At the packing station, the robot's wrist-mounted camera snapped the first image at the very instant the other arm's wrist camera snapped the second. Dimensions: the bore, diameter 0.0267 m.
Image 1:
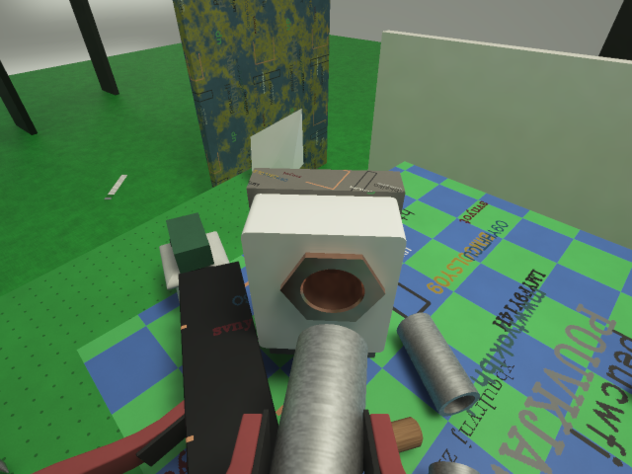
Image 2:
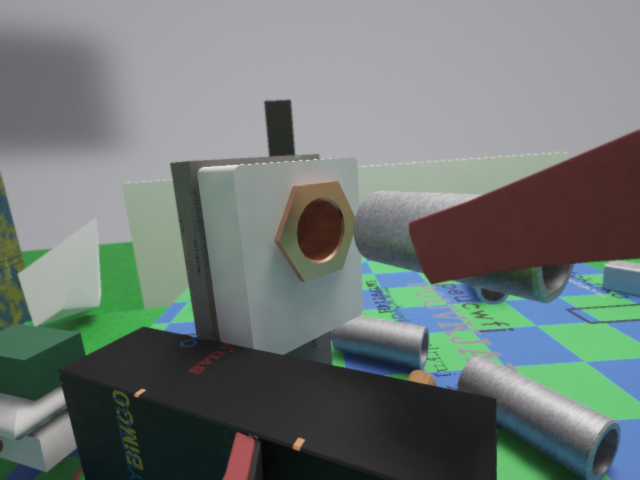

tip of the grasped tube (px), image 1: [332, 346]
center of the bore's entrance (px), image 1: [332, 292]
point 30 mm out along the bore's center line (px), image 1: [331, 351]
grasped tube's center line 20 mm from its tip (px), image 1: [325, 399]
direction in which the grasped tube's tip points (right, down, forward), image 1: [0.15, -0.62, 0.77]
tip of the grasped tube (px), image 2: [379, 226]
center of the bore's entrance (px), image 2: [322, 230]
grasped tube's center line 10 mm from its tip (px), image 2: [400, 229]
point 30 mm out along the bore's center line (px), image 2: [377, 238]
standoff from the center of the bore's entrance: 0.0308 m
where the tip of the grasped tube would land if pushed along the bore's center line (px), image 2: [321, 220]
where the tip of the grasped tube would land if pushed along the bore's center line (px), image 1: [333, 285]
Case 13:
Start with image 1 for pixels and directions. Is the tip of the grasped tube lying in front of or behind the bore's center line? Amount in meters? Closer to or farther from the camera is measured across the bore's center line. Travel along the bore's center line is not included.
0.0046 m in front
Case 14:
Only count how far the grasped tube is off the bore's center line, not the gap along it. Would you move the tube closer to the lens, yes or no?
No
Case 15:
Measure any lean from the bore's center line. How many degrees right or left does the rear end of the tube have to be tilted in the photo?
6° right.
